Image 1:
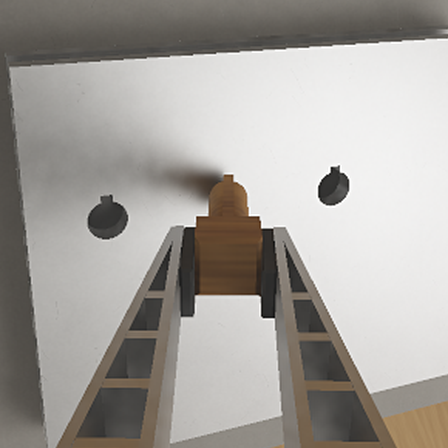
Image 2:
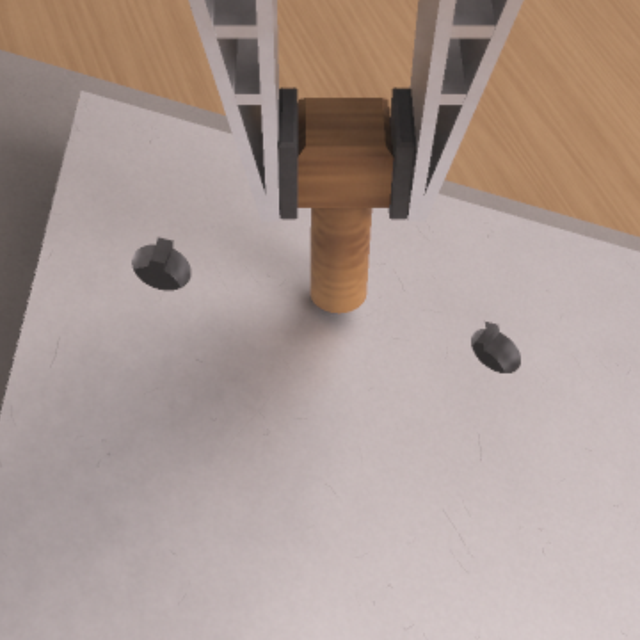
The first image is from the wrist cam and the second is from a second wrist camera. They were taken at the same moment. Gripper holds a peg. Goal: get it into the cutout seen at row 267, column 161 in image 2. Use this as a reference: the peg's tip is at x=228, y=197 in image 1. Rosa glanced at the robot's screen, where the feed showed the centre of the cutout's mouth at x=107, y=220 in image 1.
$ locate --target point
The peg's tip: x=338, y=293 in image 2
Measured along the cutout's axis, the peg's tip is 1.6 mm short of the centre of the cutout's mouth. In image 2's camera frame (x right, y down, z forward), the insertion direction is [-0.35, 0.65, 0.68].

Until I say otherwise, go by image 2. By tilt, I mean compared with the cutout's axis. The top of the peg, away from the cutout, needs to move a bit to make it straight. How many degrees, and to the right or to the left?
20° to the right
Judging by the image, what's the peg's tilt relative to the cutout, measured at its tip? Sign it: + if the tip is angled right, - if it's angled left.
20°
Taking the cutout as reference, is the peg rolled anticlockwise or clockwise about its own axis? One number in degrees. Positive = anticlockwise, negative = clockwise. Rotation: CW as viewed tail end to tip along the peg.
0
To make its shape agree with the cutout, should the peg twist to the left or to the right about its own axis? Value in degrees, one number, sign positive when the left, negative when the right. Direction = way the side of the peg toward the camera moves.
0
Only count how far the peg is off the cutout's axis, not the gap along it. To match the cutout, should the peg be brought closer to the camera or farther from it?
Closer
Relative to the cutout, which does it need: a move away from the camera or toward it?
toward
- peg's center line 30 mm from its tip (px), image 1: x=228, y=260
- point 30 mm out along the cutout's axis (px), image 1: x=139, y=287
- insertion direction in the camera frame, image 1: [-0.33, -0.31, 0.89]
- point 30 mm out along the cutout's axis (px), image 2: x=222, y=114
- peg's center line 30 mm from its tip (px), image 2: x=343, y=141
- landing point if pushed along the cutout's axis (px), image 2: x=334, y=299
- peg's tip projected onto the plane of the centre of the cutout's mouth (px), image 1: x=226, y=195
